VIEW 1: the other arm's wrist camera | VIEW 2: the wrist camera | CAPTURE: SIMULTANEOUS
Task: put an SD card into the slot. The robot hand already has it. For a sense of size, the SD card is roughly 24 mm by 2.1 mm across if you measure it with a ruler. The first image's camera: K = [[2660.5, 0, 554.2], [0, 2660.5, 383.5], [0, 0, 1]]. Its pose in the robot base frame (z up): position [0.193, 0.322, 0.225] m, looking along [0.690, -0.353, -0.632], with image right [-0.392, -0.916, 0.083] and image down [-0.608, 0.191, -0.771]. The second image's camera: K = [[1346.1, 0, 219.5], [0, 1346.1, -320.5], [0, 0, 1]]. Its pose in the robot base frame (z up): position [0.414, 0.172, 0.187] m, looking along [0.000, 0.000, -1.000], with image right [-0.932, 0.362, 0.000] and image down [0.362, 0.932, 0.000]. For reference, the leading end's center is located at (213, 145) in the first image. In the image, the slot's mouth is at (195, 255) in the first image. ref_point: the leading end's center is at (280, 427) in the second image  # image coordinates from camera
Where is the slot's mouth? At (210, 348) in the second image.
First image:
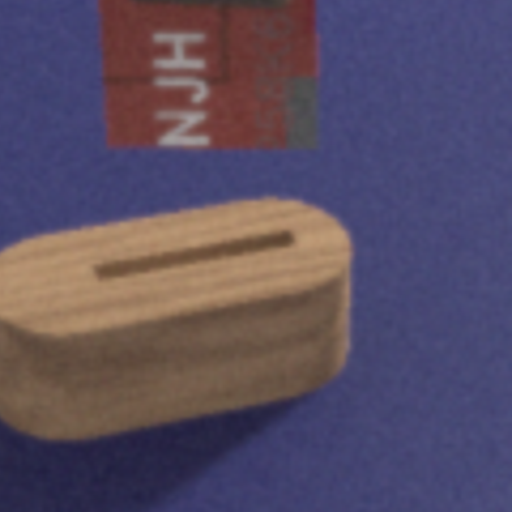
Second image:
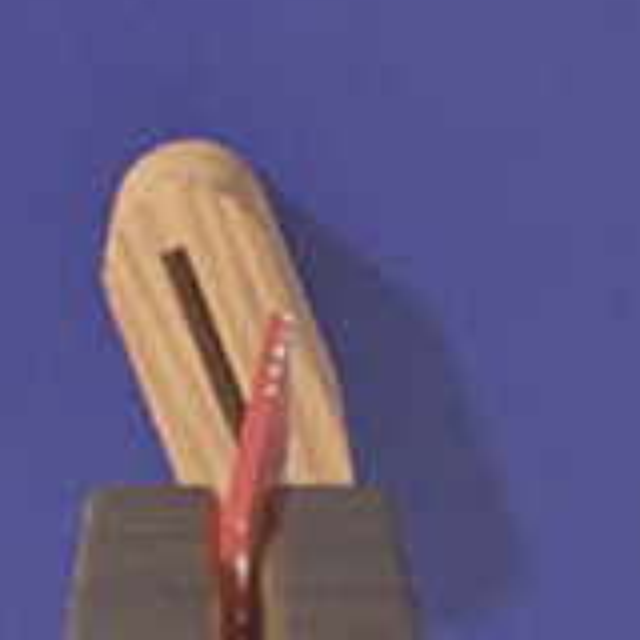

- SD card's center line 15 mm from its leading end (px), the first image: (208, 23)
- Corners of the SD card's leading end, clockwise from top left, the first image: (109, 140), (318, 142), (317, 150), (107, 148)
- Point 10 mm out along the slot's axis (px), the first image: (195, 188)
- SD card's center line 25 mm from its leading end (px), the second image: (246, 605)
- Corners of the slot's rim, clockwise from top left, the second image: (159, 253), (184, 243), (262, 443), (236, 453)
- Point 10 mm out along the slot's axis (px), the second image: (210, 393)
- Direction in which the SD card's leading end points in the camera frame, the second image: [0.16, -0.05, 0.99]
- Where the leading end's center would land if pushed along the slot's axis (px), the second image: (272, 326)
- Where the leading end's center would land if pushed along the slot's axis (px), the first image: (213, 292)
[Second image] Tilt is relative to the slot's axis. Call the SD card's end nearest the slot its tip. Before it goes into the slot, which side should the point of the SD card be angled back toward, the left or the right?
It should be angled back toward the left.
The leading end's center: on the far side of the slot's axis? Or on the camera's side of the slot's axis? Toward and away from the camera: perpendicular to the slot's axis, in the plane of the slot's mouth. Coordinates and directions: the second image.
Camera's side
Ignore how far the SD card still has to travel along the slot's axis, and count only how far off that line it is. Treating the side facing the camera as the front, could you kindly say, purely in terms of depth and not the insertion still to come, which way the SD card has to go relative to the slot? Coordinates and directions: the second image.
Toward the back
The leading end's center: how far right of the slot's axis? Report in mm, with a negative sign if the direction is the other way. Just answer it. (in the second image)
7.3
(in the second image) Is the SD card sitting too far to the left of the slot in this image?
No
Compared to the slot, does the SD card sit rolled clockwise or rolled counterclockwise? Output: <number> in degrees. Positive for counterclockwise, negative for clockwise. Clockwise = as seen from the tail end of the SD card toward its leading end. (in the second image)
-21.2
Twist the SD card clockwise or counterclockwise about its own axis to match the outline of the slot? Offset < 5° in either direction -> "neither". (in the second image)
Counterclockwise
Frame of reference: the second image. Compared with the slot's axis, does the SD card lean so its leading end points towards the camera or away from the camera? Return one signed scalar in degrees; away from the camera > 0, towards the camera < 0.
-2.3
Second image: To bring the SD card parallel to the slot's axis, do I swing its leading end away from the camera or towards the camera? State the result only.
Away
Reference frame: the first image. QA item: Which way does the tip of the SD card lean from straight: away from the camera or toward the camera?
The tip leans 9.2° toward the camera.
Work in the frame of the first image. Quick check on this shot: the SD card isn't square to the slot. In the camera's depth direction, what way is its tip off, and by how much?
Toward the camera, 9.2°
